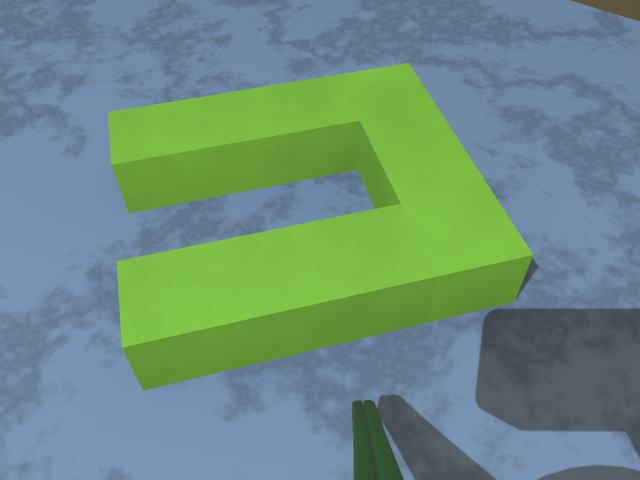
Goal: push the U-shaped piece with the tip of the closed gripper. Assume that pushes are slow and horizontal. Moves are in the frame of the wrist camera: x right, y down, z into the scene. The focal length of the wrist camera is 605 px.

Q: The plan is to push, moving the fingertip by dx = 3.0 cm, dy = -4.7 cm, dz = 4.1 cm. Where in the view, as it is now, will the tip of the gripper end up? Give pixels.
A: (454, 209)

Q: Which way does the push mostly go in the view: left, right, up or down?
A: up

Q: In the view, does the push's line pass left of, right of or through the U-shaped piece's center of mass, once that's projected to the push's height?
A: Right of it

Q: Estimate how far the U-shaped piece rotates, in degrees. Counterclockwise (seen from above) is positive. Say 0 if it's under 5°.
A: 20
